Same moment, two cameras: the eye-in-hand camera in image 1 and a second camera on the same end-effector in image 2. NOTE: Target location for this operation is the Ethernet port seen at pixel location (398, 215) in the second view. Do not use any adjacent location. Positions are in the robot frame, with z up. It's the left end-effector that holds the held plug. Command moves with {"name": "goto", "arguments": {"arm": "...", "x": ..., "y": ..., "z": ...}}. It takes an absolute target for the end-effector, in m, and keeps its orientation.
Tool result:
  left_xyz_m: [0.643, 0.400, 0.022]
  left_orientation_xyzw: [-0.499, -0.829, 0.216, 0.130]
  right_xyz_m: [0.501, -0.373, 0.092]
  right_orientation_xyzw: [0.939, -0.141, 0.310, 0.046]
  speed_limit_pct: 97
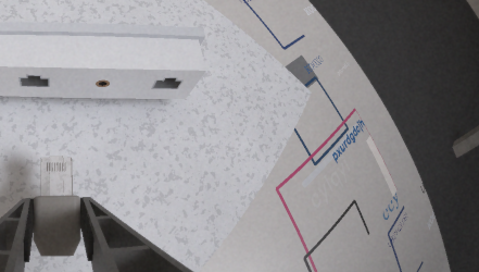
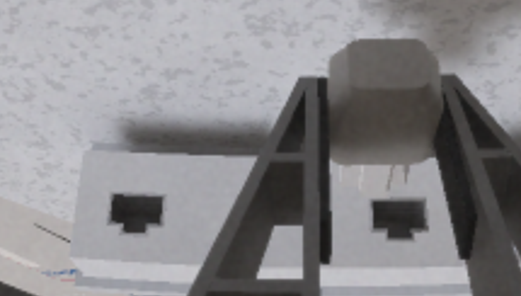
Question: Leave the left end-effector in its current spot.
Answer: {"name": "goto", "arguments": {"arm": "left", "x": 0.643, "y": 0.400, "z": 0.022}}
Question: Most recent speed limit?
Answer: 97%
